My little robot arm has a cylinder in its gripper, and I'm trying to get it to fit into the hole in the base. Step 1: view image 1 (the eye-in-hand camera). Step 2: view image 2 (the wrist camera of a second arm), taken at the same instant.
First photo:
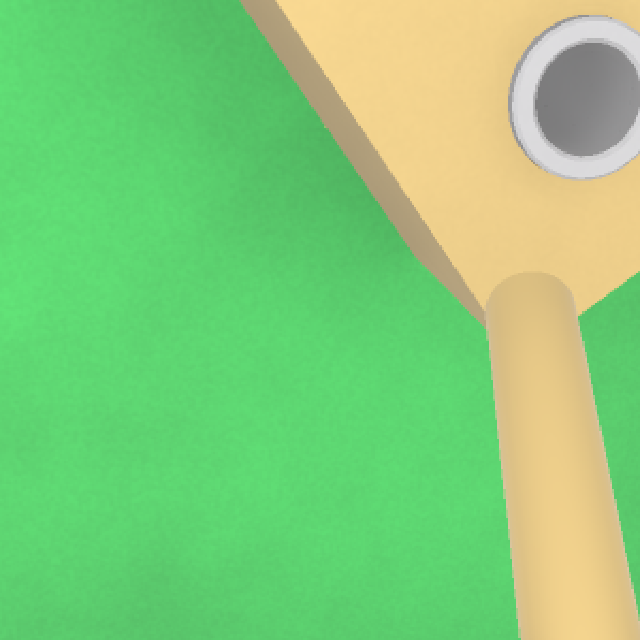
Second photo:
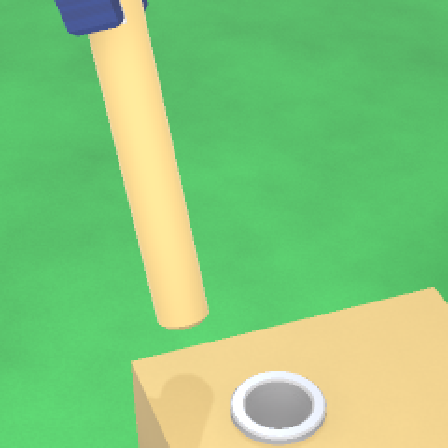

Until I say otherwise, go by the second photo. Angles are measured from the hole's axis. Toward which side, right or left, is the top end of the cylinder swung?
left
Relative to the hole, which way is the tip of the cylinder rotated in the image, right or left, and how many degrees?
Right, 11 degrees
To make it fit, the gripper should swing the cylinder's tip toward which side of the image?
Left
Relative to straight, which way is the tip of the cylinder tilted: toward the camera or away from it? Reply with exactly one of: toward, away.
toward
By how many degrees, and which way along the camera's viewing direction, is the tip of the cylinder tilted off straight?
17° toward the camera
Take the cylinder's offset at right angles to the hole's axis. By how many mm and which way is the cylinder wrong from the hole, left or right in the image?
17 mm left
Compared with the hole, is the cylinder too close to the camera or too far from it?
Too far
